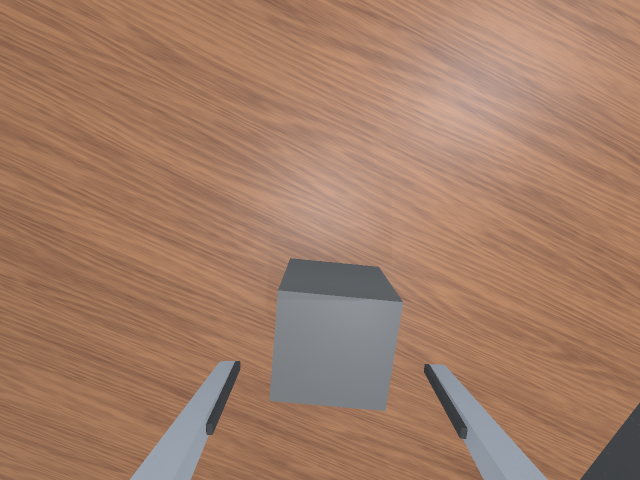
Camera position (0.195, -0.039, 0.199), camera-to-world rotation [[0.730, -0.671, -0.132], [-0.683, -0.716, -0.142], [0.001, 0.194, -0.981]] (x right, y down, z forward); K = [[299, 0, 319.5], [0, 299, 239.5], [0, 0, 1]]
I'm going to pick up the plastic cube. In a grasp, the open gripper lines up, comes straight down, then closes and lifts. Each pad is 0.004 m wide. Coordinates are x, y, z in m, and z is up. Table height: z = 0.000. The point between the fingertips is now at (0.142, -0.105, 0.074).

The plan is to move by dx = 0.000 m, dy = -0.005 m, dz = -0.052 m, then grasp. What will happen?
It's held firmly, and lifts cleanly.

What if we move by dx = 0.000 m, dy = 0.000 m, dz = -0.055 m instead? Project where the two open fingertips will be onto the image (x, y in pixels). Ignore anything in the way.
(262, 312) and (394, 315)

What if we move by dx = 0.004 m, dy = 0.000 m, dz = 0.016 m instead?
(237, 382) and (445, 385)

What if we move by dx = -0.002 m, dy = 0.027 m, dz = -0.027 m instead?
(214, 304) and (372, 307)

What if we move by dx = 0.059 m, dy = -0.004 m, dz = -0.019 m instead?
(338, 274) and (507, 277)
